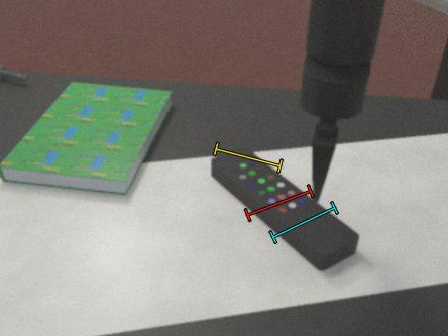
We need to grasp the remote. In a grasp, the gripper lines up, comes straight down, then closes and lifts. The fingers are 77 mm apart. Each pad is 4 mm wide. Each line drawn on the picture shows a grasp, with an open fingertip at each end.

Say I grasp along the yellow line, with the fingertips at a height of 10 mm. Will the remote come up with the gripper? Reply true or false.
false
